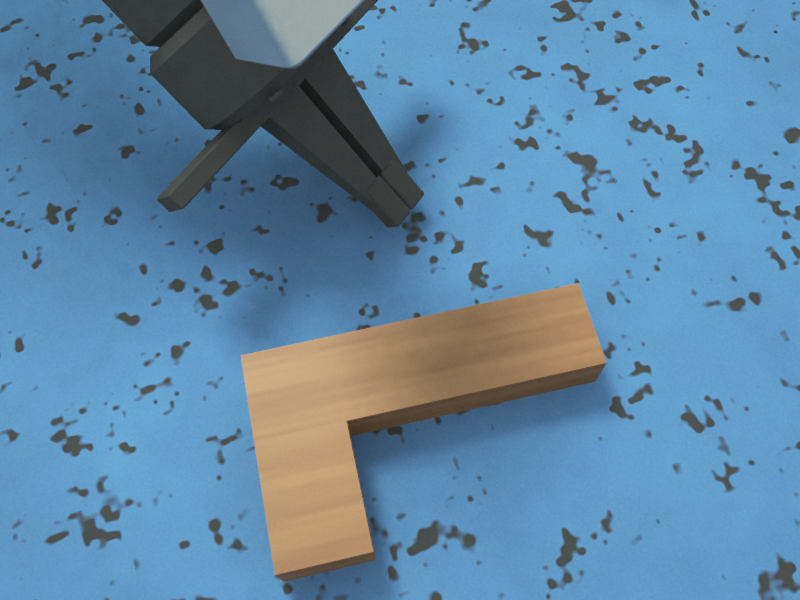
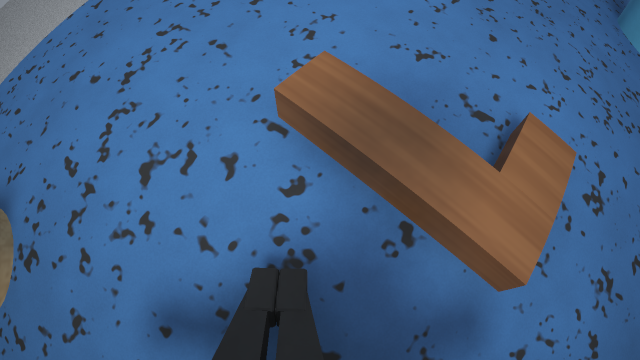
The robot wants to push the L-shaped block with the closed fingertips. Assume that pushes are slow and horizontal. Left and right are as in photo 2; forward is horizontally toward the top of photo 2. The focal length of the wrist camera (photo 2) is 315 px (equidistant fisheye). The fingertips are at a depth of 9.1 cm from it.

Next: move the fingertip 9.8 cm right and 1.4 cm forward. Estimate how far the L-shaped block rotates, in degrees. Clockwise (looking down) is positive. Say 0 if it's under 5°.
-27

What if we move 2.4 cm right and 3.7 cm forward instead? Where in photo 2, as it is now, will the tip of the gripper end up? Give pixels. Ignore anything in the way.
(356, 168)
